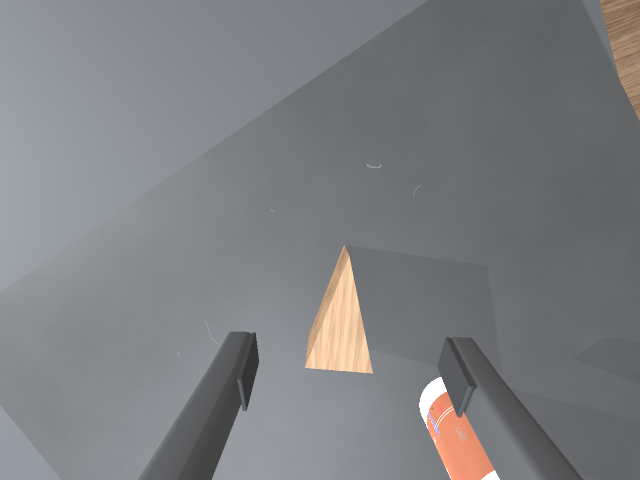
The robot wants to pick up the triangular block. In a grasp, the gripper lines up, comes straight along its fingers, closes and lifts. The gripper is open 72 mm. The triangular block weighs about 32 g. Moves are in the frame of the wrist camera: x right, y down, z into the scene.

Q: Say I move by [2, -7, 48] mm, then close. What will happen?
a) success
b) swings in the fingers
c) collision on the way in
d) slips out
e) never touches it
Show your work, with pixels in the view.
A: Open fingertips: [279, 303] and [408, 306]
Their height above the table: 38 mm
Way in: clear.
The fingers overlap it by 6 mm from their tips.
Width at the pads: 22 mm
Once gripped, the pads press on it about 15° from head-on.
Weight: about 32 g
Center of mass: [340, 318]
The pads can hold that.
Answer: a

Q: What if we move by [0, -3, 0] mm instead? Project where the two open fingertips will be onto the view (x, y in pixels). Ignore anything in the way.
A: [257, 338] and [440, 343]

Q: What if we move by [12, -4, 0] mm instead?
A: [287, 335] and [471, 340]

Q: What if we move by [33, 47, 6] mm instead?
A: [340, 456] and [515, 462]

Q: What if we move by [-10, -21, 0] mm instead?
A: [233, 293] and [416, 298]

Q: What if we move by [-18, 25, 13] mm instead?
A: [223, 392] and [387, 397]

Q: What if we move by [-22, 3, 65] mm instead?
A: [245, 313] and [361, 316]

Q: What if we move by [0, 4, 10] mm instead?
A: [263, 347] and [431, 351]
